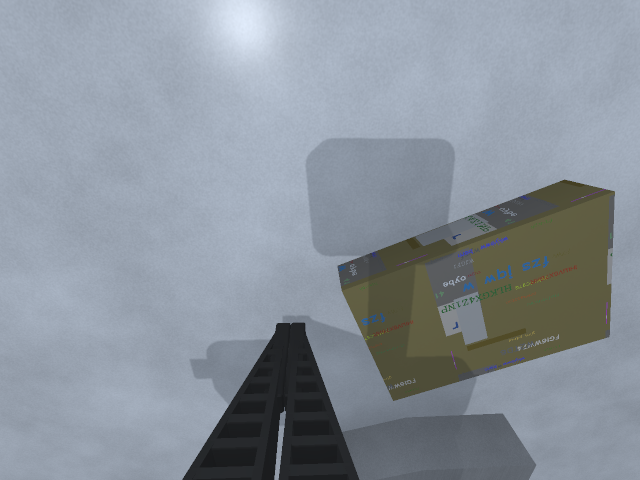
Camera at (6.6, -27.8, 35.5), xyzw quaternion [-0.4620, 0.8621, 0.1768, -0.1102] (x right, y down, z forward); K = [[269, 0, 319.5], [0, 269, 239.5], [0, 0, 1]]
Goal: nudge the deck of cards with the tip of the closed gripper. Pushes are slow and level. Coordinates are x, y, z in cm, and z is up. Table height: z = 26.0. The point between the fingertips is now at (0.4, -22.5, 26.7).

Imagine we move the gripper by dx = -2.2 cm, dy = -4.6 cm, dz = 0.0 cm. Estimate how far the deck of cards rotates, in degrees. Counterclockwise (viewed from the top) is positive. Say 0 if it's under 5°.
0

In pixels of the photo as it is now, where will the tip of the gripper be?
(413, 314)

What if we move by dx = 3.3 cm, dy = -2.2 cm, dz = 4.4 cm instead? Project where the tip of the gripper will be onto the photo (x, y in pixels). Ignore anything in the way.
(271, 331)

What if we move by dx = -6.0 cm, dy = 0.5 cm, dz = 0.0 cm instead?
(353, 409)
